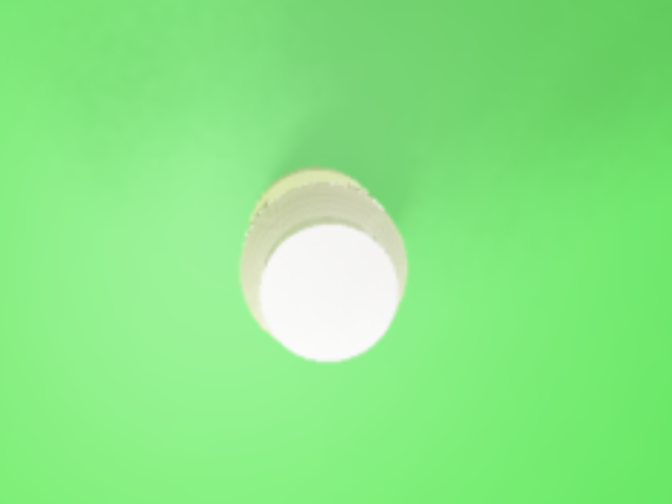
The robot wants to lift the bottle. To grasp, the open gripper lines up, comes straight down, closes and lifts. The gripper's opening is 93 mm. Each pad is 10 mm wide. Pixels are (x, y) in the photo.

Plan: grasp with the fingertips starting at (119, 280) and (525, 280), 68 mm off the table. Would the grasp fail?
No
